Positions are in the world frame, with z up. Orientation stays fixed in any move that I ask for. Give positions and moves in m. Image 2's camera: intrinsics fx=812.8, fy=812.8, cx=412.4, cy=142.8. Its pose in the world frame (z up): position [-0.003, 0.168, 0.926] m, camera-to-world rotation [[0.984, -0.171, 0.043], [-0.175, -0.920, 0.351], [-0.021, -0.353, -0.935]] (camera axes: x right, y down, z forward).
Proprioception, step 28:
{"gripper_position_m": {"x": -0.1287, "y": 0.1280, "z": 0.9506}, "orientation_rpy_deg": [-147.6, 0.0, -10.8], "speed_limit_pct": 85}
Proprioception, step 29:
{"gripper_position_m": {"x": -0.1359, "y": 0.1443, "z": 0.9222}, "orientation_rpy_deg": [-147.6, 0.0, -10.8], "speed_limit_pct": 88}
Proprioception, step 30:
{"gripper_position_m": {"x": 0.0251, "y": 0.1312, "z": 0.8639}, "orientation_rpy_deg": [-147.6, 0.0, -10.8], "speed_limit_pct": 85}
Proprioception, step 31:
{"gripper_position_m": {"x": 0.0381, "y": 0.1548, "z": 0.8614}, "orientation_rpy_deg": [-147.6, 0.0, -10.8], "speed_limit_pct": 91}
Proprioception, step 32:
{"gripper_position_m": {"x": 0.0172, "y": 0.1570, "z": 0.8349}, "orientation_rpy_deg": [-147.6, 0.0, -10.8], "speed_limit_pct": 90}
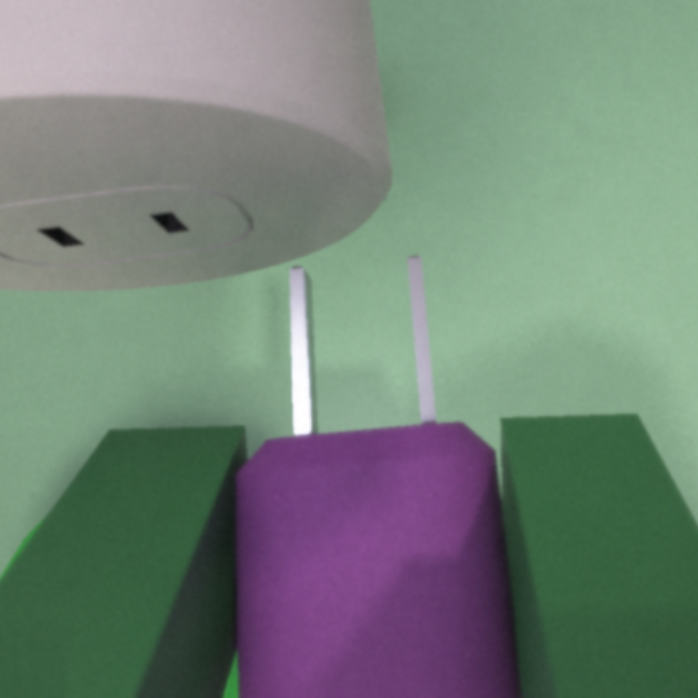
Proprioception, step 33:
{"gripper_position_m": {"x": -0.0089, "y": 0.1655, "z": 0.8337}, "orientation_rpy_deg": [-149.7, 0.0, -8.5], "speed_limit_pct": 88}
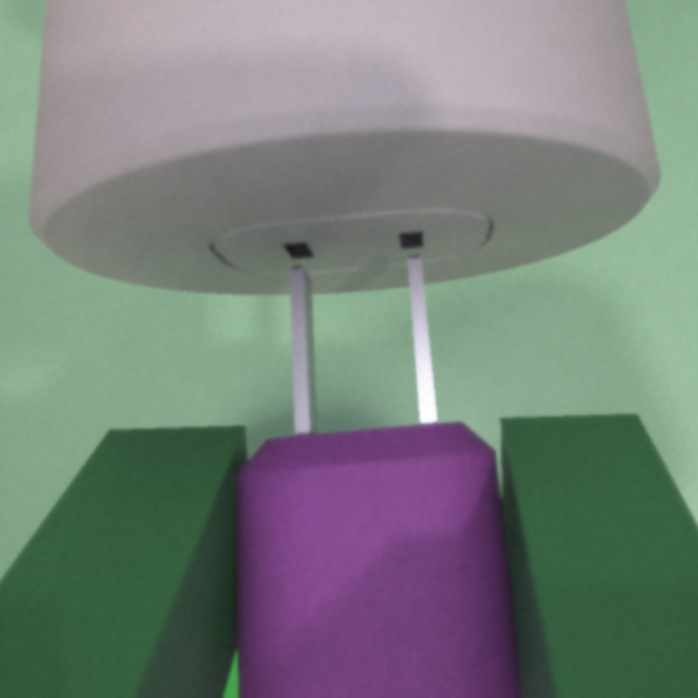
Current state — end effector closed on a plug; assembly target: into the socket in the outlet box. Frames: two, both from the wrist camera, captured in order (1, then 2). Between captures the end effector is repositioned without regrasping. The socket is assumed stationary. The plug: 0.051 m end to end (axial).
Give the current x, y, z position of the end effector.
{"x": -0.0089, "y": 0.1655, "z": 0.8337}

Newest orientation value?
[-149.7, 0.0, -8.5]
